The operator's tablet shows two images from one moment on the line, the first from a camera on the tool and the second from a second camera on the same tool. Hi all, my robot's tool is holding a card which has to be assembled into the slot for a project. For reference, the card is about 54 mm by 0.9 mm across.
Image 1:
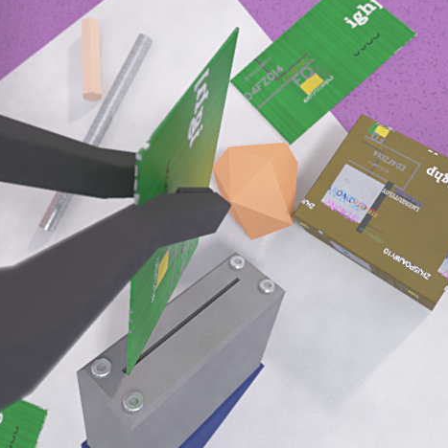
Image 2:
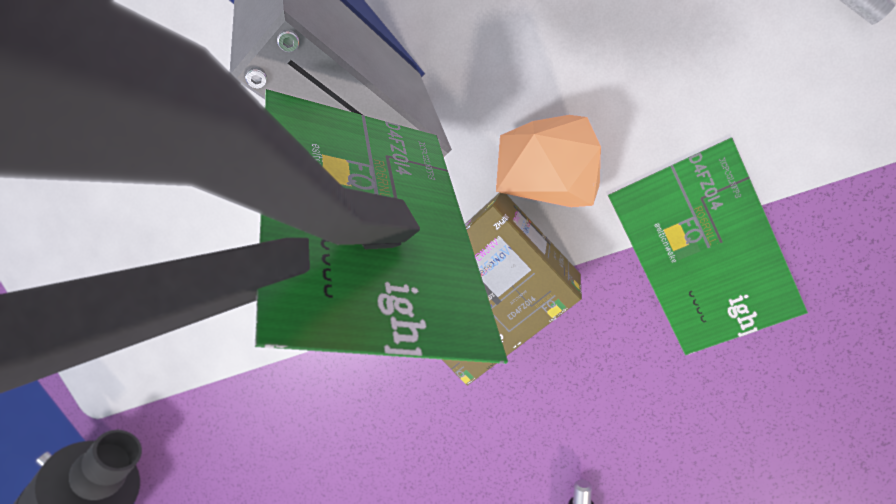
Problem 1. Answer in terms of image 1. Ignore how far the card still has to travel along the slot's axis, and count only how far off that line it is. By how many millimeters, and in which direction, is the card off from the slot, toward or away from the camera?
2 mm toward the camera
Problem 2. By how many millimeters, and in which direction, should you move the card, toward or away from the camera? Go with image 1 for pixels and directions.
2 mm away from the camera
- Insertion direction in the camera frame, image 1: [-0.17, 0.71, 0.69]
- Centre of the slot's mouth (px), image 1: [186, 320]
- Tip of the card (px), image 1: [166, 302]
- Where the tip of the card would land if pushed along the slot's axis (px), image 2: [352, 93]
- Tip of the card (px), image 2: [357, 114]
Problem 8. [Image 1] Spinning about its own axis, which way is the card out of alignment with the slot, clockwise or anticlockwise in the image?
It's out anticlockwise.
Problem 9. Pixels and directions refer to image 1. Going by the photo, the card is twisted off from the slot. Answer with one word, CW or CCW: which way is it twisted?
CCW
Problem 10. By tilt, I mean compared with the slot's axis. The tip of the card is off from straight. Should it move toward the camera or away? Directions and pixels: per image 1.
toward
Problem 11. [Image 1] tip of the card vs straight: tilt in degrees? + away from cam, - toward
+2°
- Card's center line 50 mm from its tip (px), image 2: [375, 229]
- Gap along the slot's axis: 13 mm
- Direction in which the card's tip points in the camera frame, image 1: [-0.20, 0.68, 0.71]
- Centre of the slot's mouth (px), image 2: [357, 113]
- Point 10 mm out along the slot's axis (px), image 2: [361, 130]
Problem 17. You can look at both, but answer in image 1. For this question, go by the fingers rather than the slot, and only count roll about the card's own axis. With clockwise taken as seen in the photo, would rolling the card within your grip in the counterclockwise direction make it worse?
Yes
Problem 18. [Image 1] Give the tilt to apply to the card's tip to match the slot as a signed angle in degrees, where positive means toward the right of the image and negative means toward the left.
+2°
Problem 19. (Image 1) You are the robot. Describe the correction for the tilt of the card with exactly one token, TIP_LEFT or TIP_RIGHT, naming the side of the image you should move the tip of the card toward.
TIP_RIGHT
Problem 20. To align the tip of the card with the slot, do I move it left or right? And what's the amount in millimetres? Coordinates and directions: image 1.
Right, 7 mm
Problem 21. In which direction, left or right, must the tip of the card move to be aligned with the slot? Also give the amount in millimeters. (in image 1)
Right, 7 mm
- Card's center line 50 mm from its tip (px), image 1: [180, 197]
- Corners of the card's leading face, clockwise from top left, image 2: [271, 89], [432, 133], [431, 136], [270, 92]
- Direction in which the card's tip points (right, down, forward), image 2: [-0.20, -0.73, 0.65]
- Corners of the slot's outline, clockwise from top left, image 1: [123, 368], [235, 278], [239, 280], [126, 372]
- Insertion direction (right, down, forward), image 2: [-0.24, -0.71, 0.67]
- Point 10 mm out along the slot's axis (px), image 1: [188, 304]
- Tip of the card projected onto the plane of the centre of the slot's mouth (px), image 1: [164, 323]
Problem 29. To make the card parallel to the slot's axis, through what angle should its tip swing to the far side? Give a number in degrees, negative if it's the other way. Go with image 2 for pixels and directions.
1
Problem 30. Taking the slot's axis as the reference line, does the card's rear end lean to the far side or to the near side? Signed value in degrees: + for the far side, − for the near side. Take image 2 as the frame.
1
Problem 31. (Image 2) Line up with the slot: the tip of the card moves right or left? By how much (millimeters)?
0 mm
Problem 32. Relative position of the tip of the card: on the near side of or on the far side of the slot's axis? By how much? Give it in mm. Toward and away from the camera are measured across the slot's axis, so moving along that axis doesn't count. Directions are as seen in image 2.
Near side, 8 mm
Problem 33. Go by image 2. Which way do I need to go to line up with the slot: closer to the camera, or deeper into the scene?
Deeper into the scene.
